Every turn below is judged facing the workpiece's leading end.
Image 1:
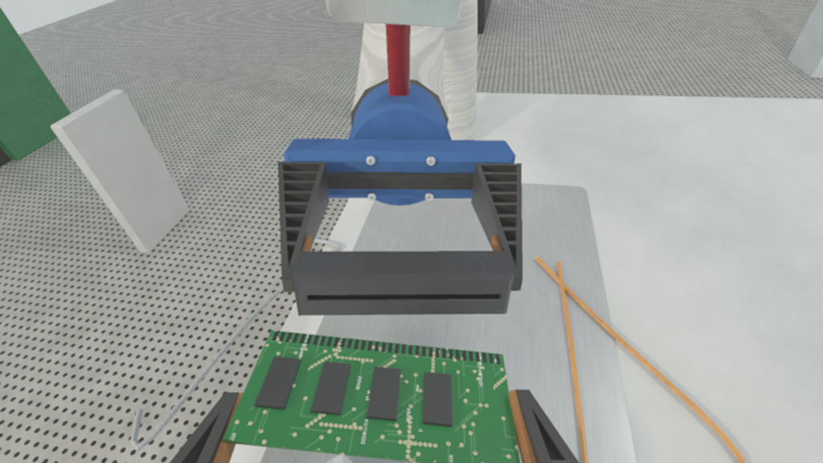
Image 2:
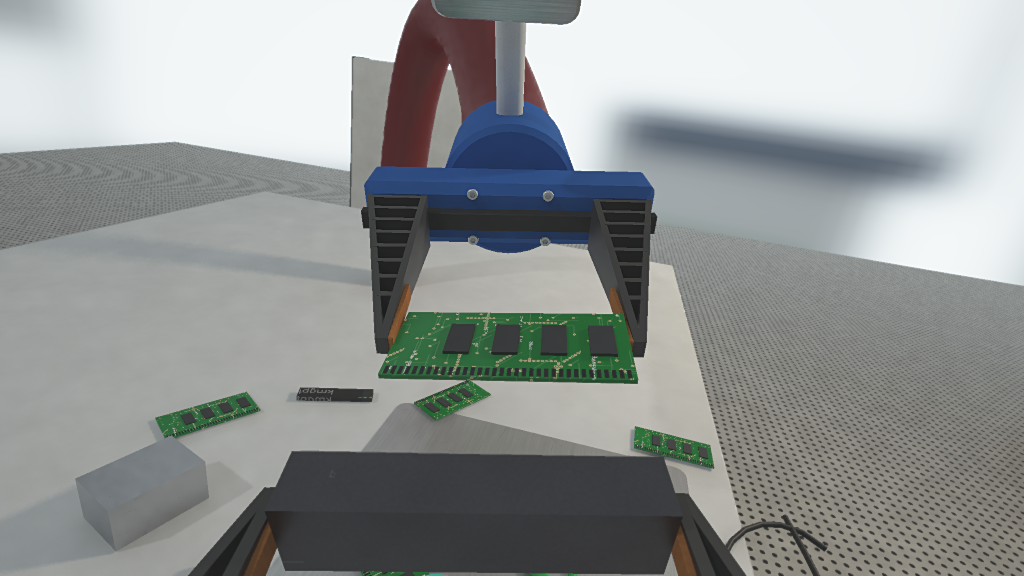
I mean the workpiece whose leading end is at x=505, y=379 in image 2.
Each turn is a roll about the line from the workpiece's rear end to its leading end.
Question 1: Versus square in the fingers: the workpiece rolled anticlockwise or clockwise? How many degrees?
3° anticlockwise
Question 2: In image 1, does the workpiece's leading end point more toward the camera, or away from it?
Away
